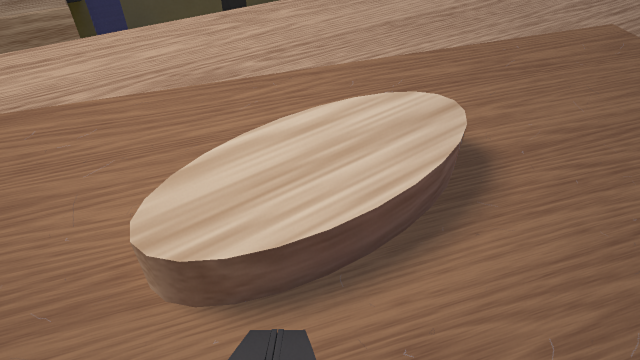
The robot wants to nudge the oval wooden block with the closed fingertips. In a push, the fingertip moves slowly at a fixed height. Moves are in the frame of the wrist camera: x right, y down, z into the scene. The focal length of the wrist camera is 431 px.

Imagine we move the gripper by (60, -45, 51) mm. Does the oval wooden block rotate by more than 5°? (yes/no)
no

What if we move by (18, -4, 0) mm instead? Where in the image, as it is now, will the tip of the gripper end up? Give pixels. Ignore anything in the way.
(338, 322)

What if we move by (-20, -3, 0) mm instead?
(211, 327)
